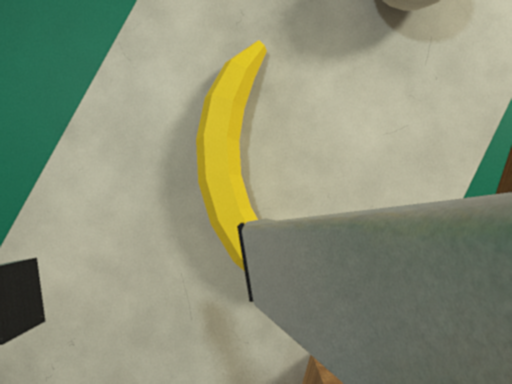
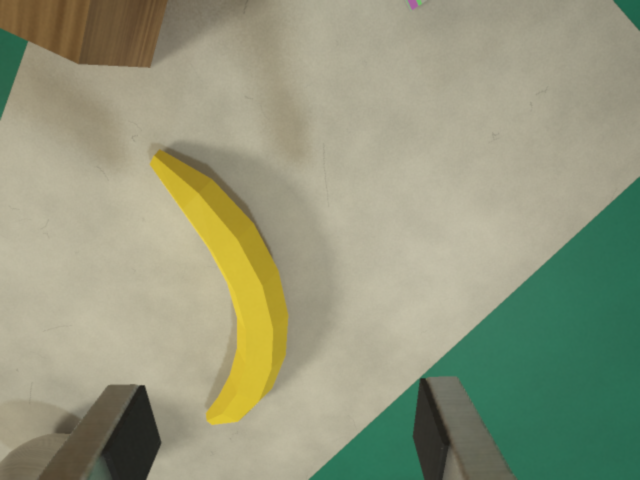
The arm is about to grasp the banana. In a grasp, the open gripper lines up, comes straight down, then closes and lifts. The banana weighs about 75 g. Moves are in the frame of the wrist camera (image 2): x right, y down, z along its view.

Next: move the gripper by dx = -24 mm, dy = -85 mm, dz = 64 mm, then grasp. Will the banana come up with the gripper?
No

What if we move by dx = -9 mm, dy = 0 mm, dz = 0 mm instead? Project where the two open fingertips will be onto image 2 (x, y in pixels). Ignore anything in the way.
(120, 414) and (382, 407)
